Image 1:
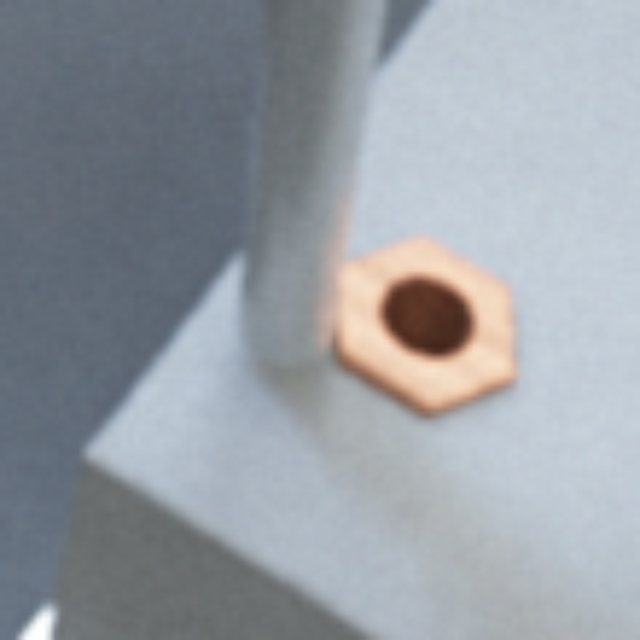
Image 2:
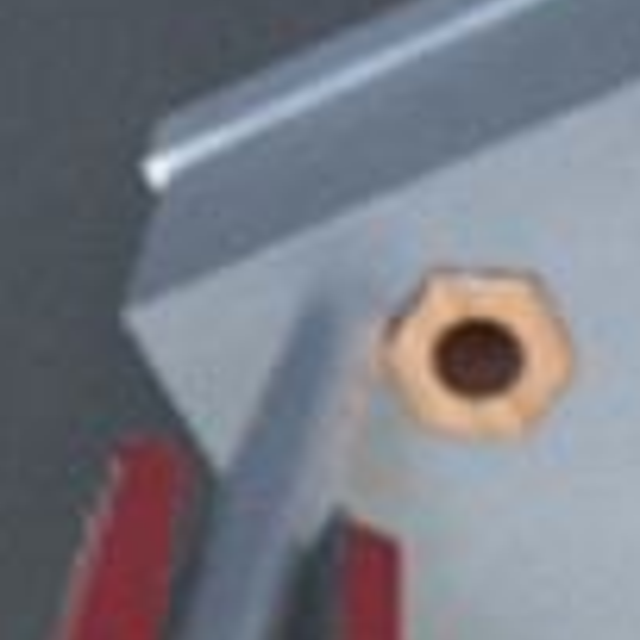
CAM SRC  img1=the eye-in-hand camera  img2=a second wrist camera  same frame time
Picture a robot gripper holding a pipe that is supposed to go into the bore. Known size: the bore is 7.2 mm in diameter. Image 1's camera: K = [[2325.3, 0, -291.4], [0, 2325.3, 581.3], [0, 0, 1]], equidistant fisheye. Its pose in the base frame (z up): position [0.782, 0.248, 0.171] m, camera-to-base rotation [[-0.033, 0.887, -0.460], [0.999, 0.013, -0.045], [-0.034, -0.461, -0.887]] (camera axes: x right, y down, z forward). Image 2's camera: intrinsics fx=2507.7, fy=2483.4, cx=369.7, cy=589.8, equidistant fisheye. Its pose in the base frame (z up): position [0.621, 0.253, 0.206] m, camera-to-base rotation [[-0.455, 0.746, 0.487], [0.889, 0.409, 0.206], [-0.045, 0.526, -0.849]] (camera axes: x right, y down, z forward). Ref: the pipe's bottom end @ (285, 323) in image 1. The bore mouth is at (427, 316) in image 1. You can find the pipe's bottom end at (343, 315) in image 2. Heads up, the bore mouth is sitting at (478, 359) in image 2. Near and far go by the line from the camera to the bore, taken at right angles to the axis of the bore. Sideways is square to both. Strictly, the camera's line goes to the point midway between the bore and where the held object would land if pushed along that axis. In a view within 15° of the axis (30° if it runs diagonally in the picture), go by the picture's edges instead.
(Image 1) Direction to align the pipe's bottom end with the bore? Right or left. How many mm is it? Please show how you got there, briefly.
Tip at (285, 323), bore at (427, 316)
Gap along the axis ≈ 0.5 mm
Pushed straight in, it lands at (284, 328)
Its miss has a component of 131.4 px left
Scale that way ≈ 14.5 px/mm
Offset = 131.4 / 14.5 = 9.1 mm
Answer: 9.1 mm right

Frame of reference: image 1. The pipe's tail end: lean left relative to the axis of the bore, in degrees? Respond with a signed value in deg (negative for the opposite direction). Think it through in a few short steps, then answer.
Tip at (285, 323)
30 mm back along its center line: (320, 33)
If it were straight, that would be at (373, 35)
The difference has a component of 49.9 px left
At about 17.35 px/mm, that's 49.9 / 17.35 = 2.9 mm
Its tail end leans asin(2.9 / 30) = 6° that way, so its tip points right
Answer: 6

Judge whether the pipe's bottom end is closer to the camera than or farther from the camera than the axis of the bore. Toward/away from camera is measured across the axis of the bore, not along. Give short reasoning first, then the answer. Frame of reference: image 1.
Image 1: tip at (285, 323), bore at (427, 316)
Image 2: tip at (343, 315), bore at (478, 359)
Let g be the gap along the axis, d the offset away from image 1's camera, and s the offset to the right in image 1
s ≈ -9.1 mm
In image 1 it looks -4.2 mm out along the axis: 0.6 g + 0.8 d + 0.04 s = -4.2
In image 2 it looks -3.0 mm out along the axis: 0.45 g - 0.57 d + 0.69 s = -3.0
Solving: g = 0.6 mm, d = -5.3 mm
Answer: closer
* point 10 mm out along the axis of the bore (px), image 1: (461, 231)
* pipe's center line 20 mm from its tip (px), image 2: (298, 431)
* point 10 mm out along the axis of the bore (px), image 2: (476, 422)
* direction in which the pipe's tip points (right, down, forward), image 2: [0.14, -0.48, 0.87]
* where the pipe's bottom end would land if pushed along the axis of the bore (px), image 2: (343, 312)

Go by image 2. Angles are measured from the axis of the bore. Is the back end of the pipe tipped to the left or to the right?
left
